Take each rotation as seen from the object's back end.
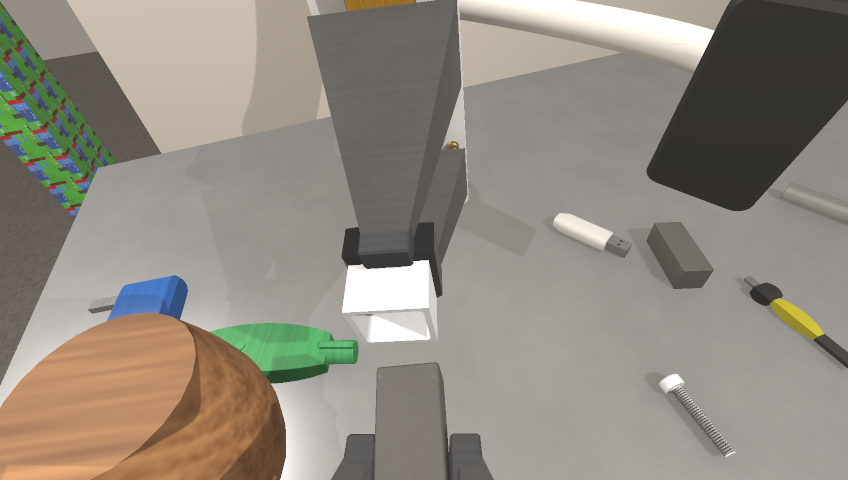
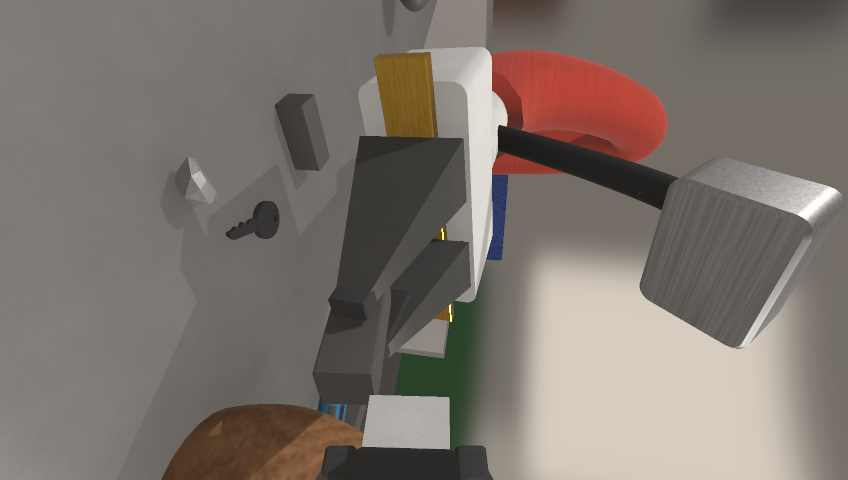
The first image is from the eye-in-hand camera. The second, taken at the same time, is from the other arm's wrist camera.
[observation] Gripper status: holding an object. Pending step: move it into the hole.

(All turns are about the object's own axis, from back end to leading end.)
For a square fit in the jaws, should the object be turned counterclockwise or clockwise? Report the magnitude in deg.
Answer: 6° clockwise

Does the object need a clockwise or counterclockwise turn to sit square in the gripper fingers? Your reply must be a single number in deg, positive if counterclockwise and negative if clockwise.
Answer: -6
